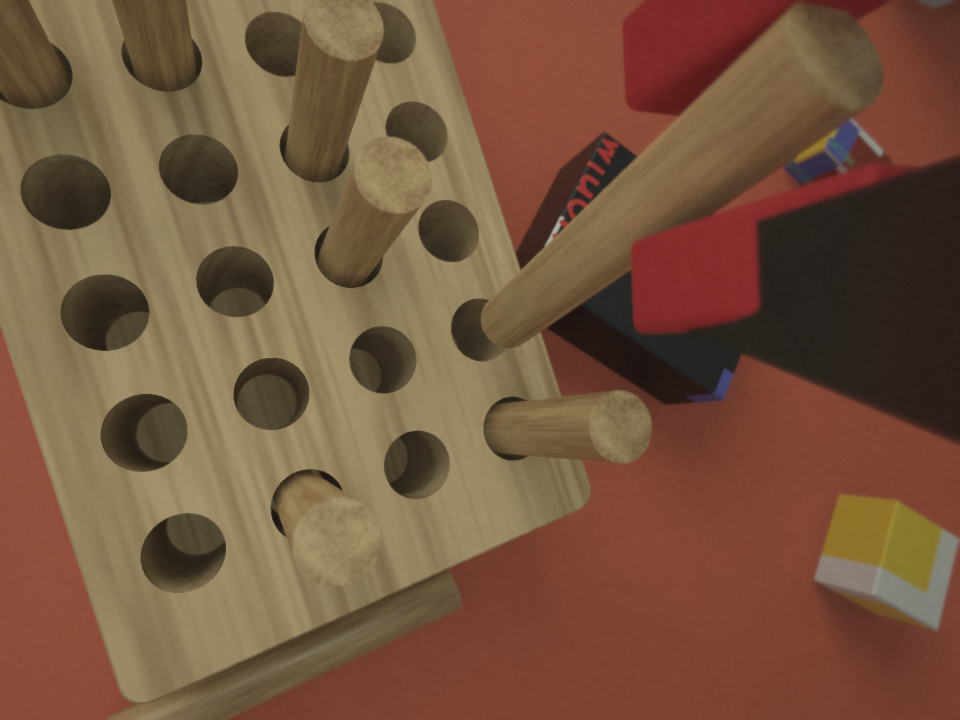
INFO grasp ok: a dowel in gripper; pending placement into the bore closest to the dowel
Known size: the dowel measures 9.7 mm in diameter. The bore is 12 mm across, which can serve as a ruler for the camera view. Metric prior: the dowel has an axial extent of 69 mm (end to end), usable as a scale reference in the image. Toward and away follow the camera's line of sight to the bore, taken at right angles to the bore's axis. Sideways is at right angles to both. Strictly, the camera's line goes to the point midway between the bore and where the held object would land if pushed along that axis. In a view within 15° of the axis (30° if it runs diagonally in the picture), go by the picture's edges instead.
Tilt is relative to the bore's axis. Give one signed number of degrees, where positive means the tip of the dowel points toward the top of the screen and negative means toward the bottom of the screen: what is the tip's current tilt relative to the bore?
-7
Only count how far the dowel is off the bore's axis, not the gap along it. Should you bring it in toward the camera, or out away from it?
In toward the camera
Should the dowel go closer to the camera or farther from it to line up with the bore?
Closer
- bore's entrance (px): (481, 329)
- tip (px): (506, 321)
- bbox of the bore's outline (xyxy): [450, 298, 510, 361]
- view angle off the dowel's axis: 28 degrees
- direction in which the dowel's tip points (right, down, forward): [-0.32, 0.24, 0.91]
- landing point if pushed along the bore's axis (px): (490, 329)
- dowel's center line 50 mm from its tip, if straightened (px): (694, 240)
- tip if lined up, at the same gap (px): (497, 322)
